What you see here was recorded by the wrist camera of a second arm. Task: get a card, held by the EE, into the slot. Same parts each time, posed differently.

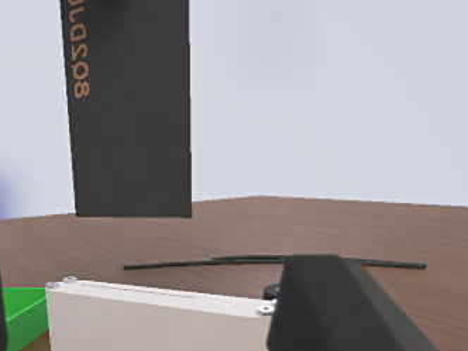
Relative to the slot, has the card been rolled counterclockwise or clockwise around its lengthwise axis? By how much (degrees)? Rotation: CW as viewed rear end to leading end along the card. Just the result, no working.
0 deg
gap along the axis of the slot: 28.0 mm

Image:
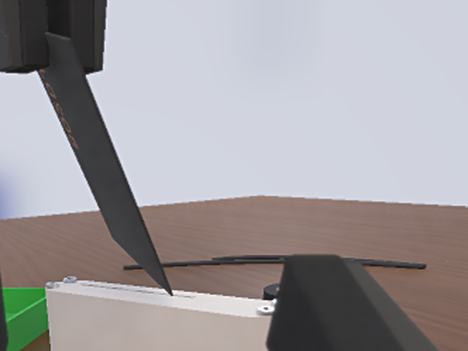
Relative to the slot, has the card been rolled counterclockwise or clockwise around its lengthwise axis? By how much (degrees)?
clockwise, 33 deg
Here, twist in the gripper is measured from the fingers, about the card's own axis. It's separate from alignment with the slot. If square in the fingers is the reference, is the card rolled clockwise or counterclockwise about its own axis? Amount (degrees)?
clockwise, 9 deg
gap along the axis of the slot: 10.5 mm

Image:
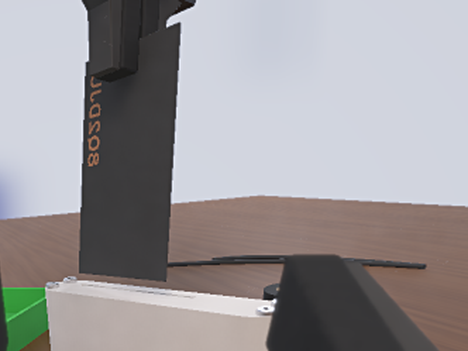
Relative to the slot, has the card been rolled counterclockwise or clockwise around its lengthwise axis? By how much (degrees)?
clockwise, 13 deg
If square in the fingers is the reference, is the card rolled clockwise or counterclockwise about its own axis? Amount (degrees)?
0 deg
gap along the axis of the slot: 4.8 mm

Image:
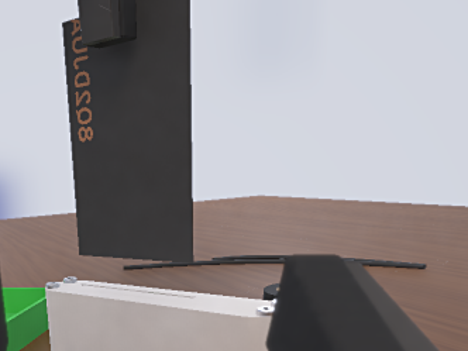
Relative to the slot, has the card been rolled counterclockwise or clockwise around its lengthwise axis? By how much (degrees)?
0 deg
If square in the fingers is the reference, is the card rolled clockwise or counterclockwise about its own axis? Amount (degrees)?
0 deg
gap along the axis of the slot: 12.4 mm

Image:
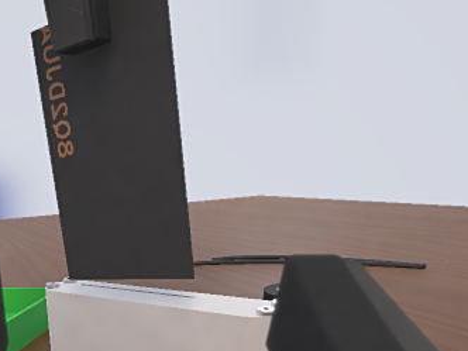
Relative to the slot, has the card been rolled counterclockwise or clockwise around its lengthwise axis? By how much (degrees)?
counterclockwise, 2 deg
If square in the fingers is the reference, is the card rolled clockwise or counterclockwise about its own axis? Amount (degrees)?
0 deg
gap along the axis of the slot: 8.7 mm

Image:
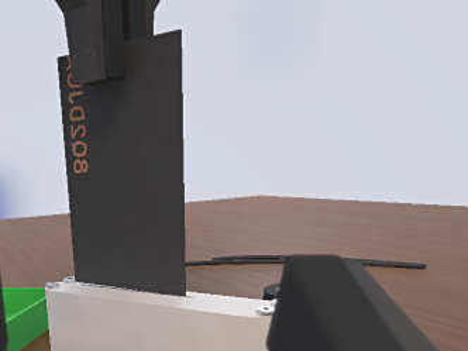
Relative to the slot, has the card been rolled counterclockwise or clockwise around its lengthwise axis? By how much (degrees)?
0 deg
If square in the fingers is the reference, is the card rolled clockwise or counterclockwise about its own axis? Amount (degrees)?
counterclockwise, 10 deg
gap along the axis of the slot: 0.6 mm

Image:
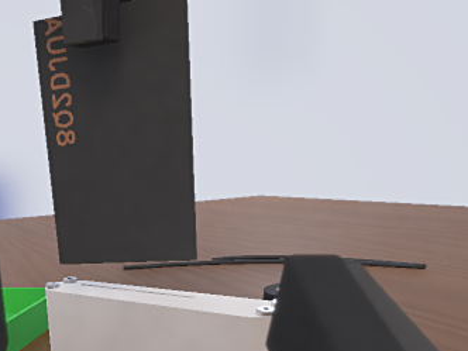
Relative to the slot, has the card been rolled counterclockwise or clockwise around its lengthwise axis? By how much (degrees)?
counterclockwise, 22 deg
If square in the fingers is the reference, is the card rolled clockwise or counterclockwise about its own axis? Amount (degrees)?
counterclockwise, 20 deg
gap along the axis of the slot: 11.6 mm

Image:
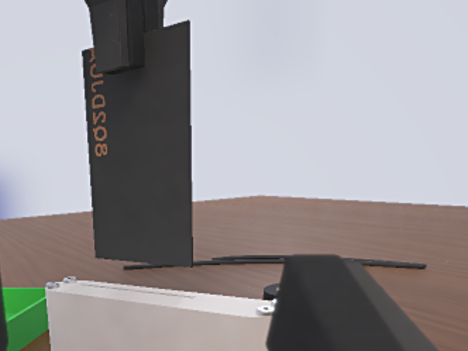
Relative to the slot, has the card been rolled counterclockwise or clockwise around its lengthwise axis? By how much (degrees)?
clockwise, 5 deg
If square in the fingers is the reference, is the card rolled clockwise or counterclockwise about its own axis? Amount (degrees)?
0 deg
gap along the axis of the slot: 6.9 mm
